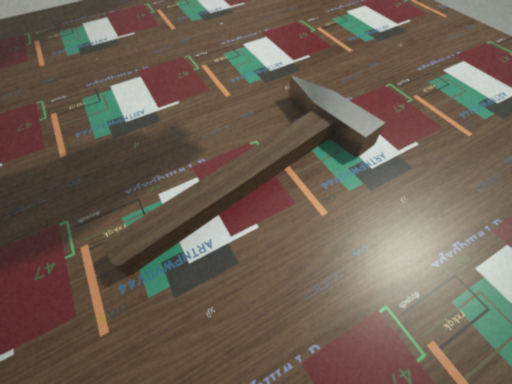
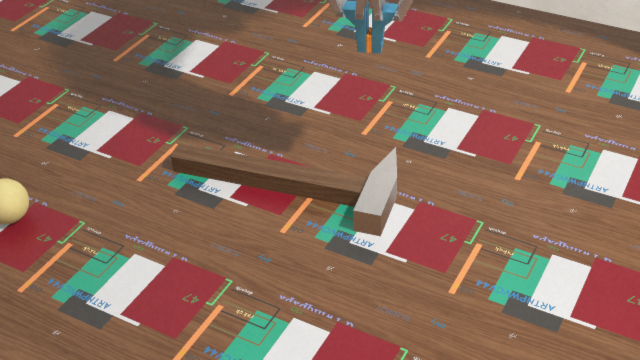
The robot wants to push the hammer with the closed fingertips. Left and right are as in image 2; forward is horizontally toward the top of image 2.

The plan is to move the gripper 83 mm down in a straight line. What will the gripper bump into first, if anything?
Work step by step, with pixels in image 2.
Path of the gripper's tip: (370, 48) to (370, 131)
Height above the table: 140 mm to 57 mm
Nothing is in the way.
Answer: Nothing
